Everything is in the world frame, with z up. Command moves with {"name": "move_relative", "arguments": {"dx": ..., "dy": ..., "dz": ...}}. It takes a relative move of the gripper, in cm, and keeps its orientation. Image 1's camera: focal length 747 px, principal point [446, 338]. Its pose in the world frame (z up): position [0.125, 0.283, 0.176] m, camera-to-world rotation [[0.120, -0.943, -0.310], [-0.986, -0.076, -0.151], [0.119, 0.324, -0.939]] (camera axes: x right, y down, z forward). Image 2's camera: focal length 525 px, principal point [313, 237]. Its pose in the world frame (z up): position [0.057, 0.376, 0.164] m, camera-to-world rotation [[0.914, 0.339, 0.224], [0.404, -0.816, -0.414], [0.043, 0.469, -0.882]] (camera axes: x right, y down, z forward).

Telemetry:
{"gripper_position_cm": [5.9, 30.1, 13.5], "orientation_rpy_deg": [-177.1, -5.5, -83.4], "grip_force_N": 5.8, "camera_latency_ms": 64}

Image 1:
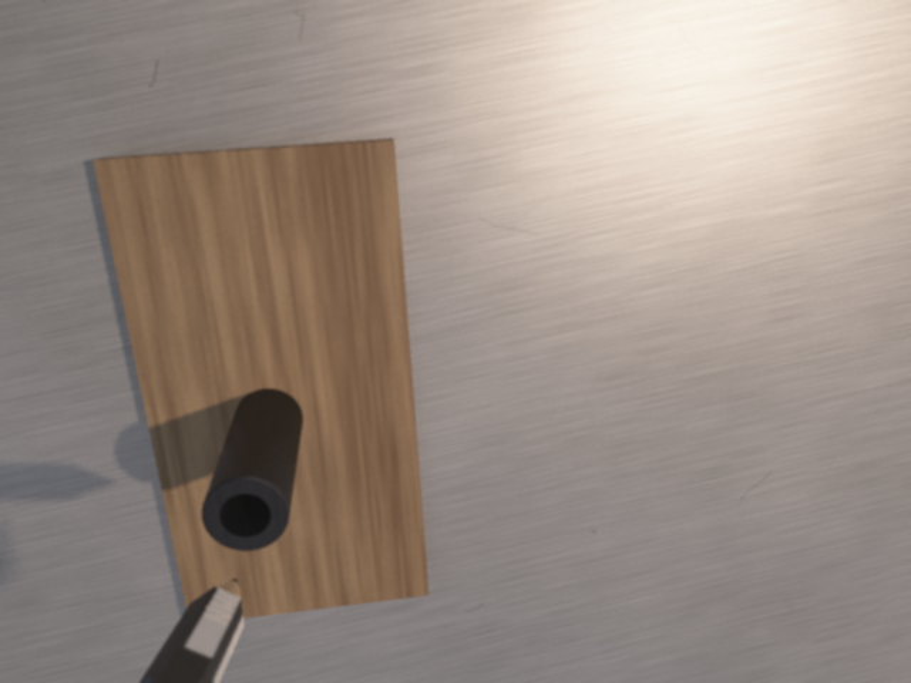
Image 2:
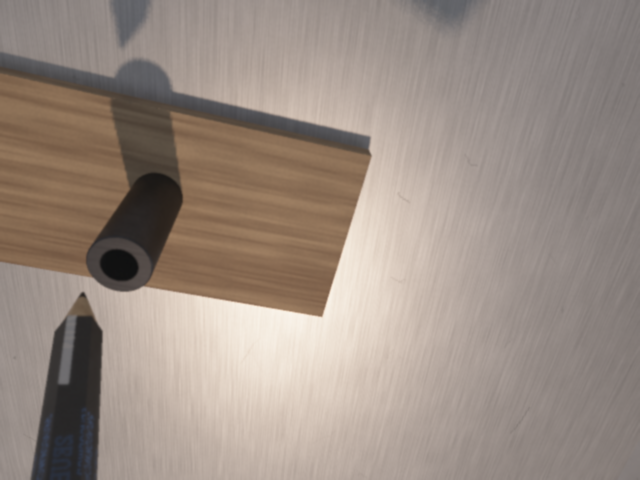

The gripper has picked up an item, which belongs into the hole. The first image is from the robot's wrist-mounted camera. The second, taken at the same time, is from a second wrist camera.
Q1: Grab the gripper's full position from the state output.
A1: [5.9, 30.1, 13.5]

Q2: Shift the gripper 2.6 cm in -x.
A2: {"name": "move_relative", "arguments": {"dx": -2.6, "dy": 0.0, "dz": 0.0}}
